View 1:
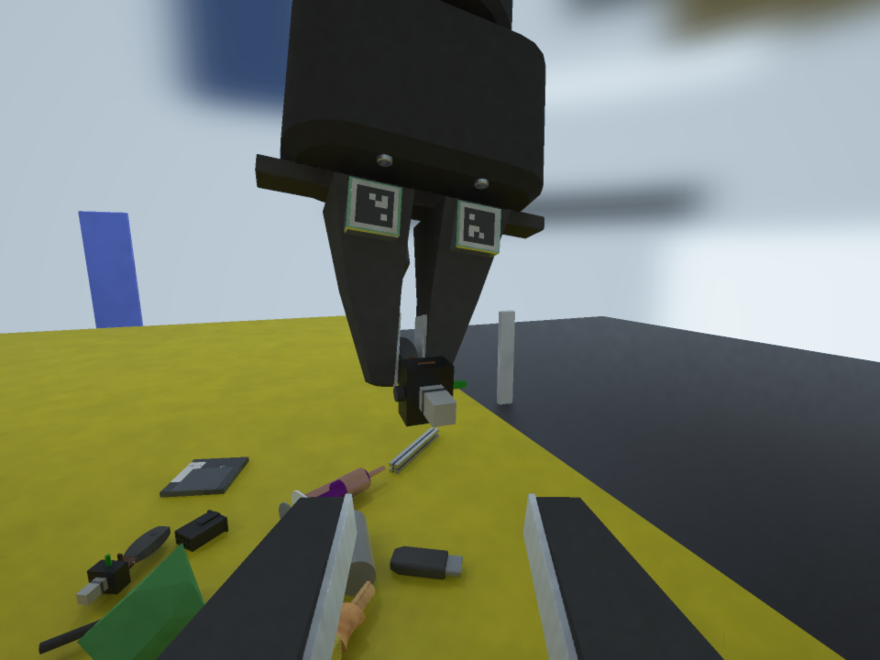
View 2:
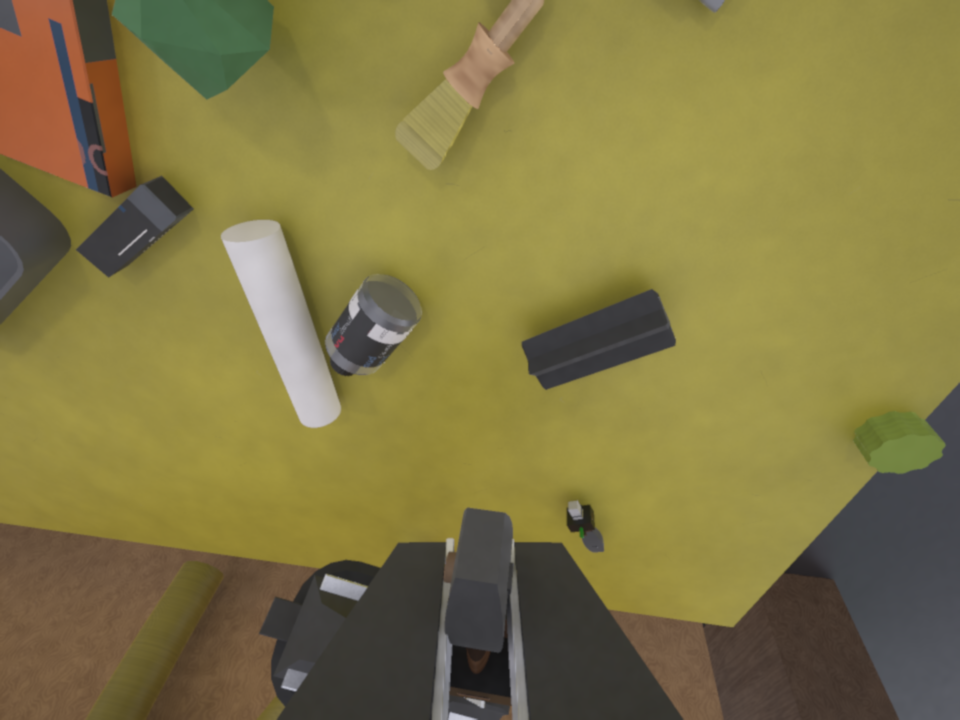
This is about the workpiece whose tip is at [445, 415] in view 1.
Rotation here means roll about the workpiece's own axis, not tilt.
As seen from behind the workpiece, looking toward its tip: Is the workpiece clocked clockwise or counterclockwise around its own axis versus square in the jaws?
Clockwise
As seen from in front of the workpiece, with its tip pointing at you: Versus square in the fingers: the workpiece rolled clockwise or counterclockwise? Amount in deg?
8 degrees counterclockwise
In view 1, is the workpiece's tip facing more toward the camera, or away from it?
Toward
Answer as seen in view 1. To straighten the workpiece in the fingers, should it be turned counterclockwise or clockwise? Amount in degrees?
8 degrees clockwise
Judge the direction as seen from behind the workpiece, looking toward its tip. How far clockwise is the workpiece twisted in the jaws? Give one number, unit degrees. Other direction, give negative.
+8
